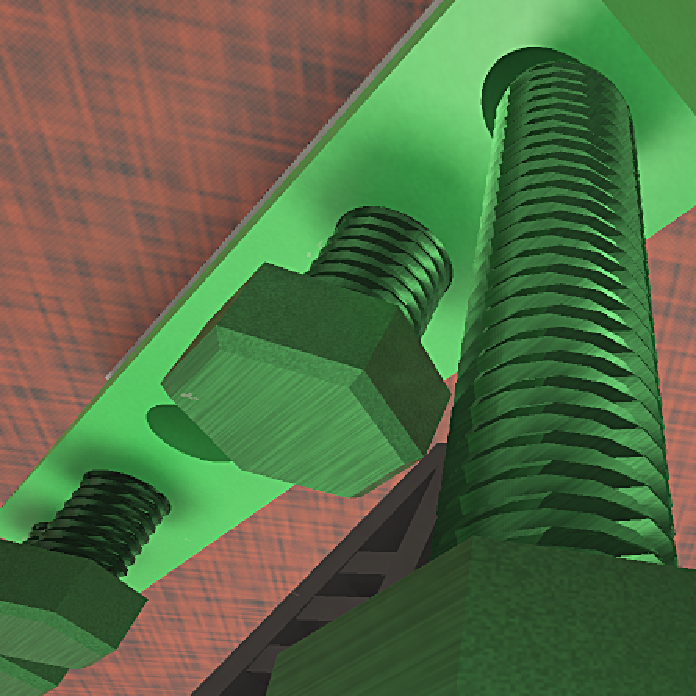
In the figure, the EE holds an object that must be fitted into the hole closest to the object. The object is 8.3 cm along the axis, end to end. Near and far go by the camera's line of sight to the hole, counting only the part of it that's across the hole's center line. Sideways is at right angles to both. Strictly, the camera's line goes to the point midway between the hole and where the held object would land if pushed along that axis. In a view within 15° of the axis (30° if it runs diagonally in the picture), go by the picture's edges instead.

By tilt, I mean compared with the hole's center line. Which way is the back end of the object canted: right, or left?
It's canted right.
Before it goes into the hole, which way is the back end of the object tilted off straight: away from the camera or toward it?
The back end is tilted 7° toward the camera.
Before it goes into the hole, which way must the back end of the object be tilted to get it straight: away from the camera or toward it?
The back end must be tilted 7° away from the camera.
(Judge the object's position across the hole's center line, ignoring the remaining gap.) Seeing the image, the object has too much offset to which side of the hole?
The right
